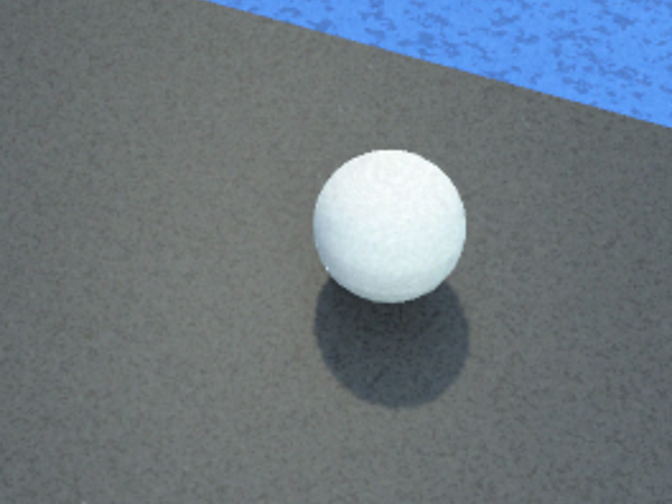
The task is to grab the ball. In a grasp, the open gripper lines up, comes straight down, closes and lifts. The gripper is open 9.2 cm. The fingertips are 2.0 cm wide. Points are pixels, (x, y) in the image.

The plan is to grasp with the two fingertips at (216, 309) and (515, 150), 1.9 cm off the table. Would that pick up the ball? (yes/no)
yes
